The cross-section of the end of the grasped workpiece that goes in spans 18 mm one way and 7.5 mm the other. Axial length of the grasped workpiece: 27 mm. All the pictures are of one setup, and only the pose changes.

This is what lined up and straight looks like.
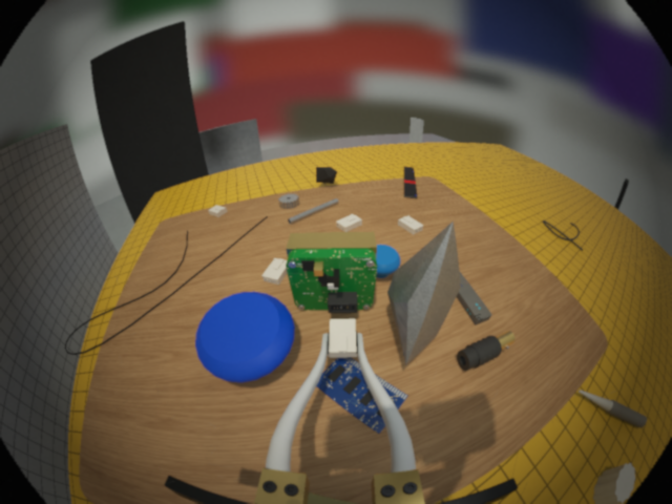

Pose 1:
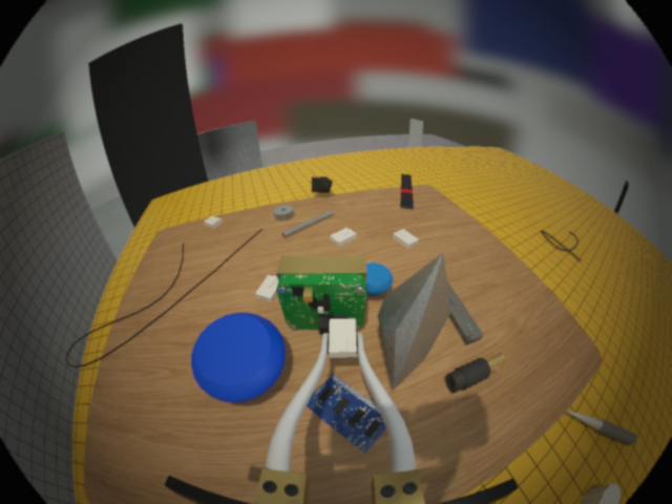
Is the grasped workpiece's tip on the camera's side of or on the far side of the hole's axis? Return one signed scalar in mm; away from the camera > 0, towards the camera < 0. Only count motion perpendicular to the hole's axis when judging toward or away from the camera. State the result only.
-13.6

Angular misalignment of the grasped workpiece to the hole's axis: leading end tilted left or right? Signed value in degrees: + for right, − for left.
0

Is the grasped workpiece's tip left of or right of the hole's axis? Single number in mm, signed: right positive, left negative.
7.1

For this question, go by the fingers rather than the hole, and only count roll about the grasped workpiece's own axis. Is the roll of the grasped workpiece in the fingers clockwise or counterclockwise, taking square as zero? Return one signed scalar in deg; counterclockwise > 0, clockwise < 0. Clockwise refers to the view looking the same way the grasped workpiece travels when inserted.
0
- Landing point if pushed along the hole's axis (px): (342, 321)

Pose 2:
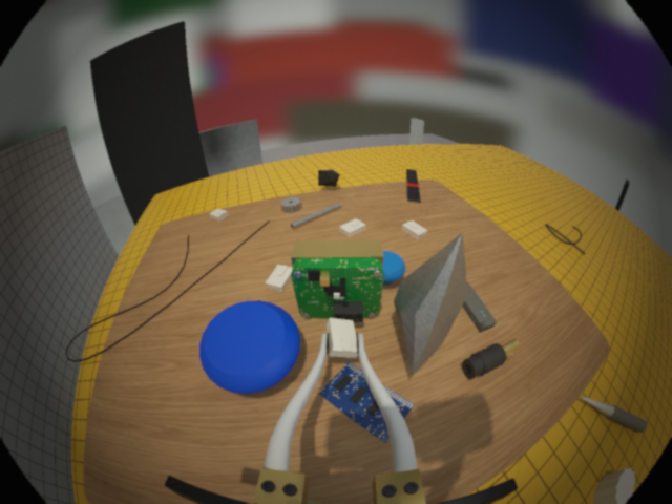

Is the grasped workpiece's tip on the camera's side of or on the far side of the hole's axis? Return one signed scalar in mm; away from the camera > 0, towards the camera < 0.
-2.8

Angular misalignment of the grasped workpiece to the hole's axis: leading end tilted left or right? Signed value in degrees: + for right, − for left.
-8

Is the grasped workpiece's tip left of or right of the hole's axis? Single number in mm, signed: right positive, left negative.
-6.6

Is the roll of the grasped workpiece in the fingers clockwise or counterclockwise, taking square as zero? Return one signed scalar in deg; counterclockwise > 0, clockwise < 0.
-21
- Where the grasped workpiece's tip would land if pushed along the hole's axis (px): (339, 316)
